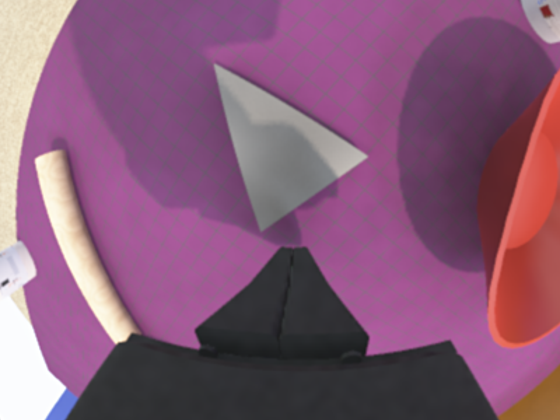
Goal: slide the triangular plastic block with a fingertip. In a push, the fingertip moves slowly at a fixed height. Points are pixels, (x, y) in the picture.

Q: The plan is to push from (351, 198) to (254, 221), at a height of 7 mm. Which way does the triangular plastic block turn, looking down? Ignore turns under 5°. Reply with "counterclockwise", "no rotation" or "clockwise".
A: clockwise
